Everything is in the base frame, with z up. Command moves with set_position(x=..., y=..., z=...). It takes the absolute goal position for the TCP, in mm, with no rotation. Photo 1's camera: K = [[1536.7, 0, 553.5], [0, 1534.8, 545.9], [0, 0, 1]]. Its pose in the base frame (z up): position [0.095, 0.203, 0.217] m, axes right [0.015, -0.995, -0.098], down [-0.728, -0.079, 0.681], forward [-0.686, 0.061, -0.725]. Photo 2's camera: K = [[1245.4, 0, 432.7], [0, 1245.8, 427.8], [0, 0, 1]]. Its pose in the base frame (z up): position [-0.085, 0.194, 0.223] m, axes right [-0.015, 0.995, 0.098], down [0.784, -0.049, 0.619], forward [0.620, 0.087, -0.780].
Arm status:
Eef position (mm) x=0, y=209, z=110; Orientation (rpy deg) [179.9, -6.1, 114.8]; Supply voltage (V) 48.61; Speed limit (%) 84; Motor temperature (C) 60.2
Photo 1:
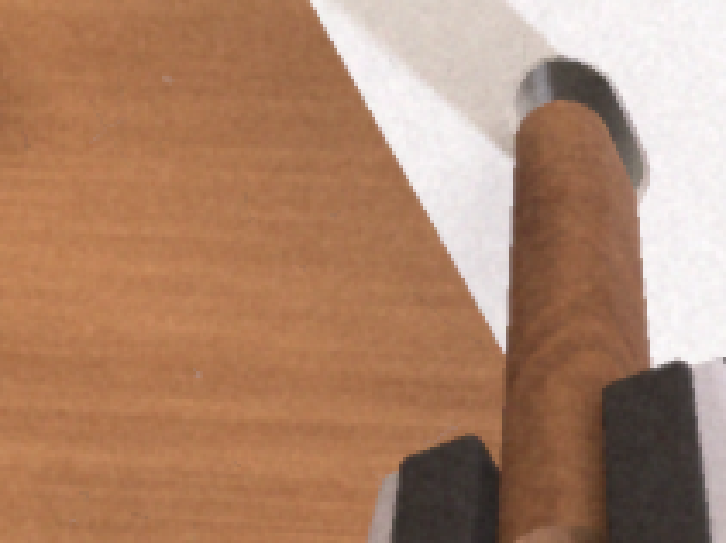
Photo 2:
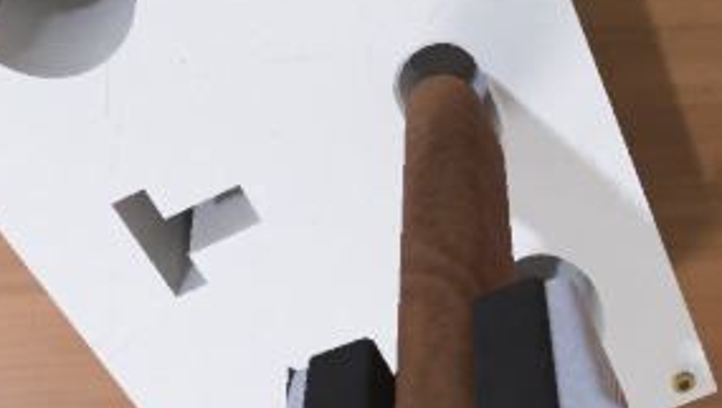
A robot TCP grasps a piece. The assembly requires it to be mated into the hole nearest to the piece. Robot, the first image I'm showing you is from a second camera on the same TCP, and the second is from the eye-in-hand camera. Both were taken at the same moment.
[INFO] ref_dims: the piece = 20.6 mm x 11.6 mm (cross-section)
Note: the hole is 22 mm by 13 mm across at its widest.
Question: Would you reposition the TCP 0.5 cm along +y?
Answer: set_position(x=0, y=214, z=110)
